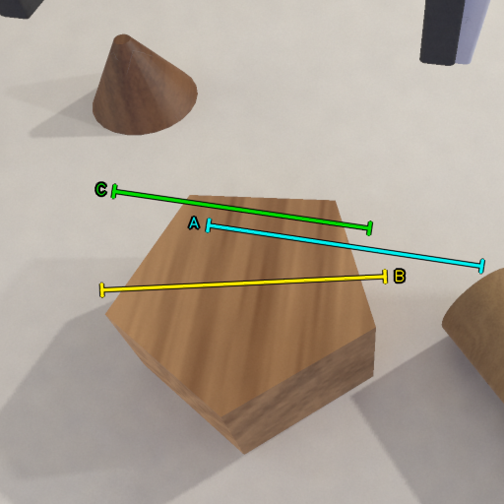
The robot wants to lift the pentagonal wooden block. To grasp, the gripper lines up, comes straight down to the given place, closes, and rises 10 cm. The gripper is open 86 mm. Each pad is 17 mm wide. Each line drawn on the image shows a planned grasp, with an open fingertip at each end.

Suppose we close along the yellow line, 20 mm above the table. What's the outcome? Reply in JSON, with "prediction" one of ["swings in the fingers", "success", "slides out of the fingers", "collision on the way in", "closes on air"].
{"prediction": "success"}
